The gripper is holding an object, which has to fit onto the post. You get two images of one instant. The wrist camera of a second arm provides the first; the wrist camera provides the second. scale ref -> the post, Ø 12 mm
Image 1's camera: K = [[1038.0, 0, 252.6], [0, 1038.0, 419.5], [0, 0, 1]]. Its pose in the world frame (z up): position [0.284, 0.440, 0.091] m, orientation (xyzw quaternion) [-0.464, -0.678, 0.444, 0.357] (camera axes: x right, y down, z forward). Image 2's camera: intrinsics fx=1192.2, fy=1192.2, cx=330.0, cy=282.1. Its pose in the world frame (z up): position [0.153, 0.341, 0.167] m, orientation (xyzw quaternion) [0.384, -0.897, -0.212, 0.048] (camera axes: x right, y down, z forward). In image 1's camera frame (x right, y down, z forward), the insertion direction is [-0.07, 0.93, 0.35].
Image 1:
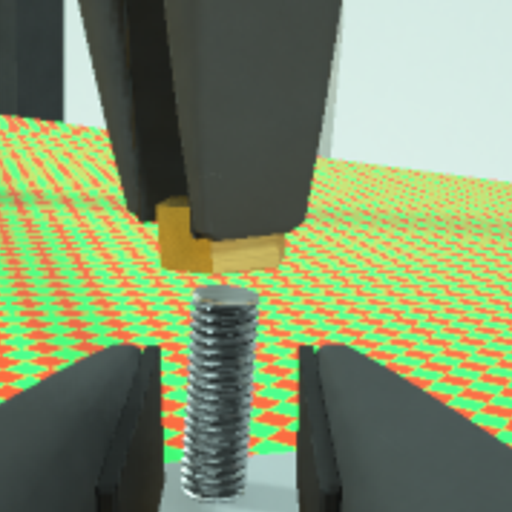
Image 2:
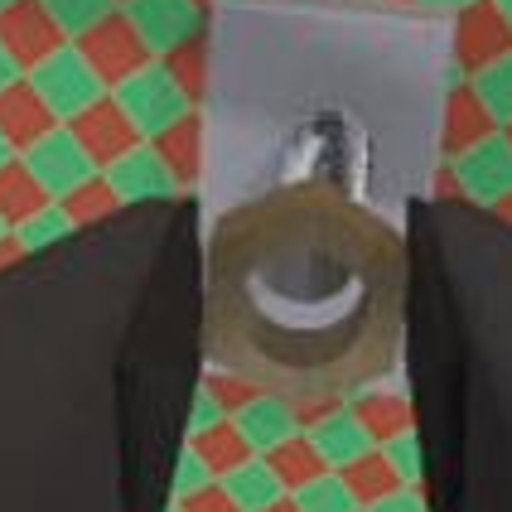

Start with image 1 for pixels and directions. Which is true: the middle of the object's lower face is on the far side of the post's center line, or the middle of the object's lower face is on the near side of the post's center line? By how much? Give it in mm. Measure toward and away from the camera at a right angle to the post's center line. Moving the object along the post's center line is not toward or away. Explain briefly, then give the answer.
Image 1: leading end at [225, 262], post at [226, 292]
Image 2: leading end at [305, 274], post at [303, 257]
Let g be the gap along the axis, d the offset away from image 1's camera, and s the offset to the right in image 1
s ≈ -0.5 mm
In image 1 it looks 4.9 mm out along the axis: 0.97 g + 0.24 d = 4.9
In image 2 it looks 0.6 mm across the axis (right is positive): 0.97 d - 0.23 s = 0.6
Solving: g = 4.9 mm, d = 0.5 mm
So: far side, 0.5 mm
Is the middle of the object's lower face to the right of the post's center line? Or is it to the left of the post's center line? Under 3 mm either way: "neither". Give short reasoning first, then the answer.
Leading end at [225, 262], post at [226, 292]
Gap along the axis ≈ 4.9 mm
Pushed straight on, it lands at [223, 291]
Its miss has a component of 3.0 px left
Scale that way ≈ 6.01 px/mm
Offset = 3.0 / 6.01 = 0.5 mm
So: neither
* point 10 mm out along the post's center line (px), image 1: [229, 232]
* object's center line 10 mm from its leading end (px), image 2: [303, 309]
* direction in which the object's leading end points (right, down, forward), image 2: [0.00, -0.34, 0.94]
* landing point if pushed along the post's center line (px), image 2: [309, 255]
